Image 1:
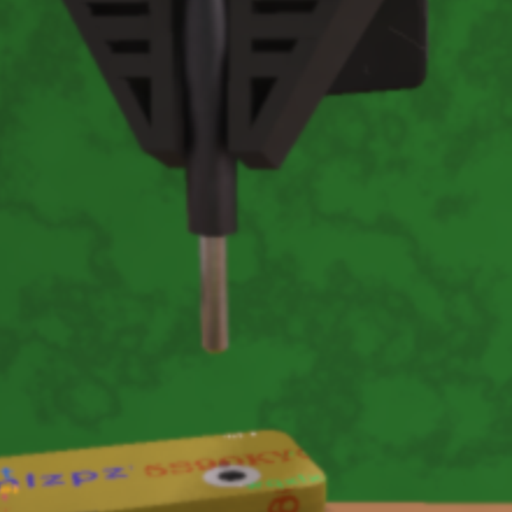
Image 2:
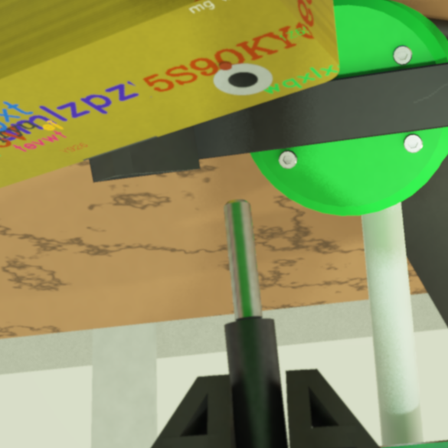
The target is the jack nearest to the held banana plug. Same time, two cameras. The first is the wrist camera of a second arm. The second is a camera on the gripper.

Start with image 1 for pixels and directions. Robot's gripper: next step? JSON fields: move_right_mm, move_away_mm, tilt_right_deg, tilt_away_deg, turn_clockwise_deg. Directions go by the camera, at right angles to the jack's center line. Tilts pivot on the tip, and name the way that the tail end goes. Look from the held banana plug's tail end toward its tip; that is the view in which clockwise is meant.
{"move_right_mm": 1.8, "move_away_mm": -0.7, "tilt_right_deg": -1, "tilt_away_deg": 7, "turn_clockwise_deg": 0}
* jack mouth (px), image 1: (231, 476)
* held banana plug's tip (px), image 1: (215, 349)
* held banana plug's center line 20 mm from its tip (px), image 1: (212, 215)
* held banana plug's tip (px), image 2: (236, 201)
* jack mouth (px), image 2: (243, 79)
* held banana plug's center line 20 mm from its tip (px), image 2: (250, 336)
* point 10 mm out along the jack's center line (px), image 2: (246, 136)
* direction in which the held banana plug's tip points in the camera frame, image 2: [-0.12, -0.97, 0.23]
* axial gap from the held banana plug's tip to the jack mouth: 20.7 mm
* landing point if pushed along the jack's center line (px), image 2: (230, 79)
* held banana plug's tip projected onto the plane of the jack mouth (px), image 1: (220, 474)
